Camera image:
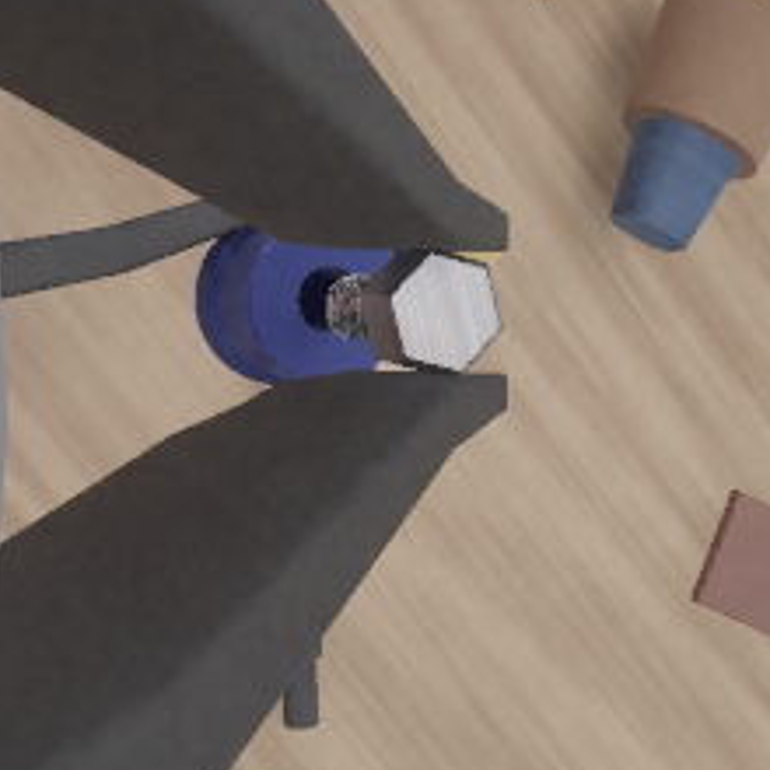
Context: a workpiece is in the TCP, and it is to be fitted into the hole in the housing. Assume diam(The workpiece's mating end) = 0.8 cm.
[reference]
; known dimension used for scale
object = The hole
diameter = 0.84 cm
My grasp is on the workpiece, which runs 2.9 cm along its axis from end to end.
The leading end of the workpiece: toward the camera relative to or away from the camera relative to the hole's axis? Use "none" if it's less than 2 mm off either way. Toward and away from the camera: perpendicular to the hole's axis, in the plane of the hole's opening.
none
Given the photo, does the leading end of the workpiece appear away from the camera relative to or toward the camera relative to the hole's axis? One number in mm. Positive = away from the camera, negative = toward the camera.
1
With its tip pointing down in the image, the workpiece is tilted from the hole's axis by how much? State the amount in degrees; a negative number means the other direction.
0
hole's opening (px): [330, 299]
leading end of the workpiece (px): [354, 306]
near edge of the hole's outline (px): [298, 298]
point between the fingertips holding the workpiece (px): [426, 311]
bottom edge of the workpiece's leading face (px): [352, 338]
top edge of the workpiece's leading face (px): [355, 275]
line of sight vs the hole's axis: 18°
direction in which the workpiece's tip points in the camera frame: [-0.39, -0.01, 0.92]
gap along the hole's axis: 5 mm
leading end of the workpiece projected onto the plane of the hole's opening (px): [340, 306]
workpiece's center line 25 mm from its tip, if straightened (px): [429, 310]
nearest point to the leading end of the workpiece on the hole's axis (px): [343, 300]
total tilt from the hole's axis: 1°
